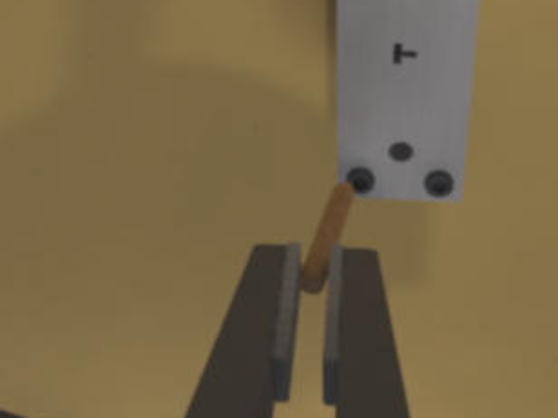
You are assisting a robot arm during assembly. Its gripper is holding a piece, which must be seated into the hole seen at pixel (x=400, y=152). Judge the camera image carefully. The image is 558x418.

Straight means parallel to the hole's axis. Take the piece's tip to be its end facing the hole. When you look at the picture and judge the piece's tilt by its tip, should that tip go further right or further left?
The tip should go further left.
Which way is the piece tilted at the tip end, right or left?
Right
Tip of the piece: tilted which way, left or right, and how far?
10° to the right
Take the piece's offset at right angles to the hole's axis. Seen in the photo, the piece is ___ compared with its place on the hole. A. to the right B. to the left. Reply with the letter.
B
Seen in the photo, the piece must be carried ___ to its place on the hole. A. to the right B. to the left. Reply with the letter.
A
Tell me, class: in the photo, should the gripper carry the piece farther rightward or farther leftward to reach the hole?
It should carry it farther rightward.
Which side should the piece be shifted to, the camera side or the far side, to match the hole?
The camera side, 2.6 mm.
